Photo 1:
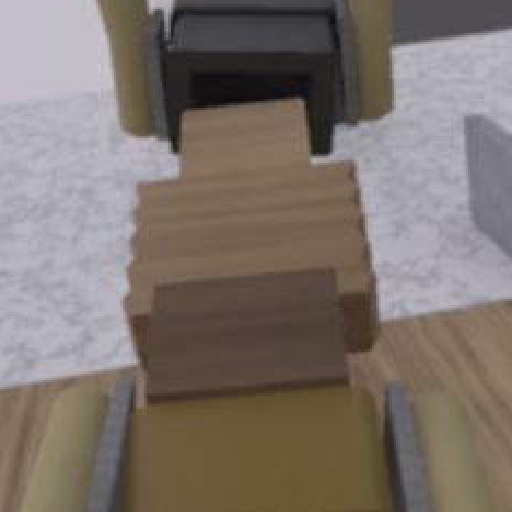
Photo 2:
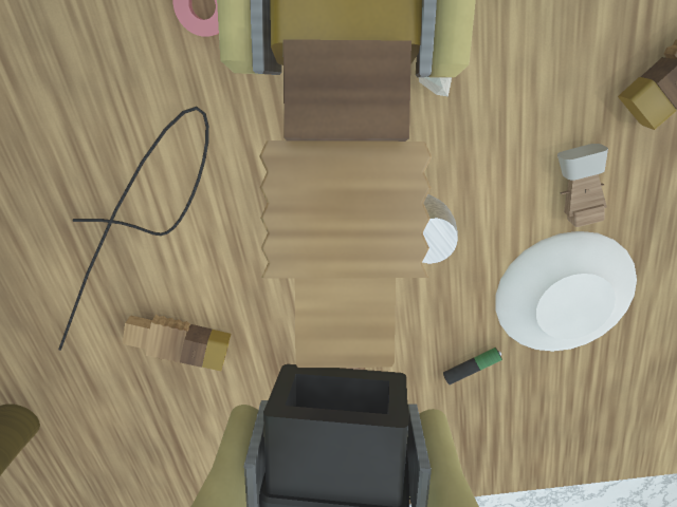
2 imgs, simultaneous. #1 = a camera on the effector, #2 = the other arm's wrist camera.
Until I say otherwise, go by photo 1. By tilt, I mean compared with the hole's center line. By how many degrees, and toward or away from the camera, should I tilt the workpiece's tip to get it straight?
11 degrees, away from the camera.

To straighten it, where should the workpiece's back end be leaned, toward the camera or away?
It should be leaned toward the camera.

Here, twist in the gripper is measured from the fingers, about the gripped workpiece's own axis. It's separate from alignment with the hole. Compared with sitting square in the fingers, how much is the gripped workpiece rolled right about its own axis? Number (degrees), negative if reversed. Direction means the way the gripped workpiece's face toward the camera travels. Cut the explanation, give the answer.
-7

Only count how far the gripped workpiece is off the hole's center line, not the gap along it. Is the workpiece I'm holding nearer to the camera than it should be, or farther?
It's farther than it should be.

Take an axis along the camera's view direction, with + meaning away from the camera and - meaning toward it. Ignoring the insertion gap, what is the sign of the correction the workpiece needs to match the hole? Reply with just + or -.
-

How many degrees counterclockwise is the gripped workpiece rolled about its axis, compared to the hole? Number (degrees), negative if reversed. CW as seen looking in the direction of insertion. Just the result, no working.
+7

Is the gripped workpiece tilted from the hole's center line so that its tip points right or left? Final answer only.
Left
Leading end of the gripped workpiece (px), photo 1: [246, 130]
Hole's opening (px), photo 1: [251, 104]
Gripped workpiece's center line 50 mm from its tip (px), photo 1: [255, 392]
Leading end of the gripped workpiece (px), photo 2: [344, 358]
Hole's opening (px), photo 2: [339, 392]
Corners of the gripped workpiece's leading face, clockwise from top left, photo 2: [300, 351], [385, 351], [391, 367], [298, 367]
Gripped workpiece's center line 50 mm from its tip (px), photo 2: [345, 95]
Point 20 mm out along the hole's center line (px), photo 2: [341, 300]
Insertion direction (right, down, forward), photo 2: [-0.02, 0.95, 0.32]
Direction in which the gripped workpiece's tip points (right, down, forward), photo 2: [0.00, 0.99, 0.13]
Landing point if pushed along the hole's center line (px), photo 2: [343, 388]
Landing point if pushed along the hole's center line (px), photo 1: [247, 112]
